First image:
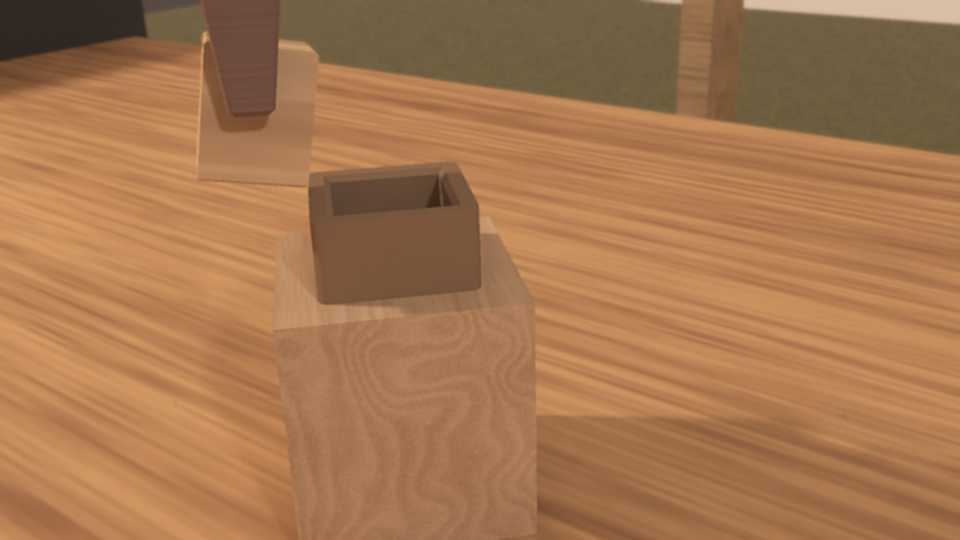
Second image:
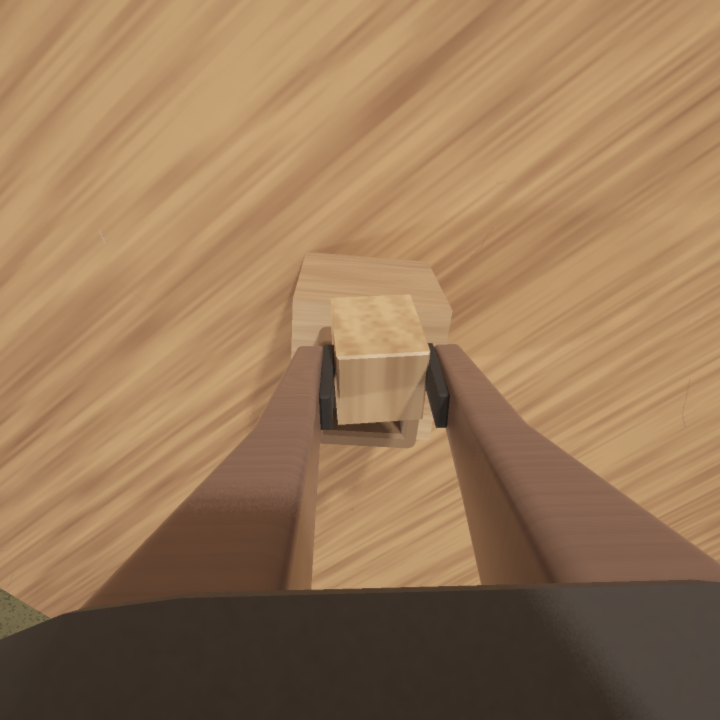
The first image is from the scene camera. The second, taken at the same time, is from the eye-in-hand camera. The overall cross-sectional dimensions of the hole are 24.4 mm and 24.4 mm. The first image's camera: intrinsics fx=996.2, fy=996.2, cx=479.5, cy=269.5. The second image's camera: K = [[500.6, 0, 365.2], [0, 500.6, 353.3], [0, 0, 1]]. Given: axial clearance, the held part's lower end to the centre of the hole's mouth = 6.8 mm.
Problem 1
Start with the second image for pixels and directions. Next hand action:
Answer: Tilt the held part's rear end 4 deg left and 11 deg closer to the camera, pivoting on its leading end. Twist it 5 deg clockwise, as seen from its rear end. Shift the held part 2.2 mm left and 28.0 mm farther from the camera. Then guide it straight in.

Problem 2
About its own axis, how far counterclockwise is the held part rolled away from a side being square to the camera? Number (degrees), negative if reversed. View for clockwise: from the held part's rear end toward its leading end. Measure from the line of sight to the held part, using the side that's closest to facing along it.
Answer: -10
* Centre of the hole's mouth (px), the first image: (388, 189)
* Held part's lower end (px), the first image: (250, 173)
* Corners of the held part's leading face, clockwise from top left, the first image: (199, 159), (295, 166), (304, 187), (200, 180)
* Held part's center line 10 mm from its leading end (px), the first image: (253, 124)
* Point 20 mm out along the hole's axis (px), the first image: (382, 97)
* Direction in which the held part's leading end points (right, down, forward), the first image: [-0.13, 0.95, 0.28]
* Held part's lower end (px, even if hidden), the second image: (369, 328)
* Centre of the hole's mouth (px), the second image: (368, 401)
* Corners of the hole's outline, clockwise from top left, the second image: (331, 365), (411, 370), (401, 436), (326, 431)
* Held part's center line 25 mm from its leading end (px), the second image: (381, 387)
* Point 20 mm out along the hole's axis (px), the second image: (370, 440)
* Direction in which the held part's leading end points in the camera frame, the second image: [-0.11, -0.60, 0.79]
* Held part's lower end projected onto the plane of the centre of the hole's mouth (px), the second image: (368, 318)
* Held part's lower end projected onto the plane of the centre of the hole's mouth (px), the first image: (254, 204)

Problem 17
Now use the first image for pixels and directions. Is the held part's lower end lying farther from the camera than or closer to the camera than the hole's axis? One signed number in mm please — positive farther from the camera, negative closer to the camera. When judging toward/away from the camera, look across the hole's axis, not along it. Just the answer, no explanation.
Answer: -2.3

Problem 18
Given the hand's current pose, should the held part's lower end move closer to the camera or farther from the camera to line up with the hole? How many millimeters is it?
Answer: Farther, 2.3 mm
